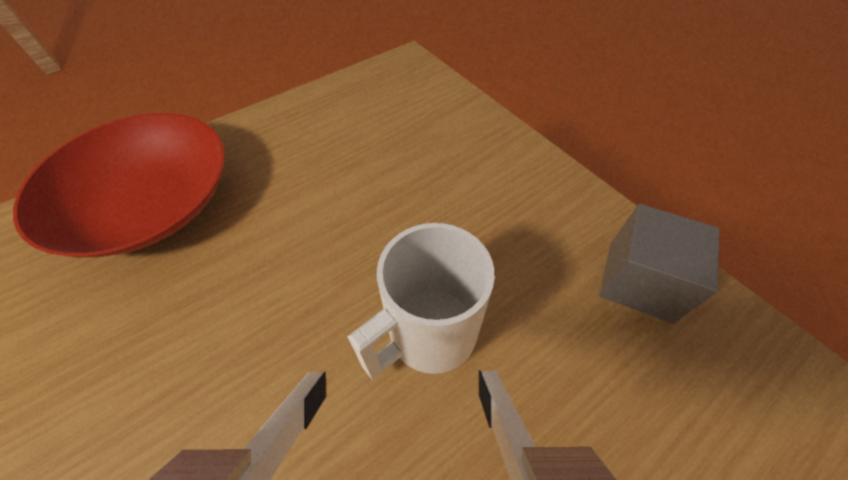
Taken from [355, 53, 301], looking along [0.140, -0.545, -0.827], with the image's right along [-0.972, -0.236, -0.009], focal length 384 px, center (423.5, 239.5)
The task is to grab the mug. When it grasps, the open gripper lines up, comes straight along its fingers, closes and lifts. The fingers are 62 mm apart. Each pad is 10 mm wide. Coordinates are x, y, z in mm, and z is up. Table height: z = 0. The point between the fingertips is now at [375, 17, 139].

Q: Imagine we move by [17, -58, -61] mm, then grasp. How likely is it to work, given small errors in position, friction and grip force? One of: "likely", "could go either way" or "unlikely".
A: unlikely

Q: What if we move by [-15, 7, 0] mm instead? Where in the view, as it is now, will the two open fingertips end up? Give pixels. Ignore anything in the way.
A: [356, 410] and [514, 409]

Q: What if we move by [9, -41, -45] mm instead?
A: [356, 327] and [466, 326]

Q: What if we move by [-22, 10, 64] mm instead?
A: [336, 380] and [587, 378]

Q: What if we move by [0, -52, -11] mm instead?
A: [370, 285] and [492, 284]
